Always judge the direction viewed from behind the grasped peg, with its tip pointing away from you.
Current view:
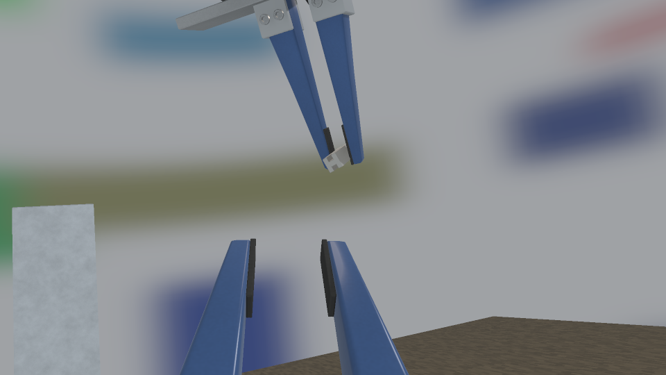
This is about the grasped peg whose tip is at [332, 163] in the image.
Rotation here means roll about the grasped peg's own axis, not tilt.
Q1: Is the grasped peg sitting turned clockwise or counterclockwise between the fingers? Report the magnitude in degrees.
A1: Clockwise, 16 deg

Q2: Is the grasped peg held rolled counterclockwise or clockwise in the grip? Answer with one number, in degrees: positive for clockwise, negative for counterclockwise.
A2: 16
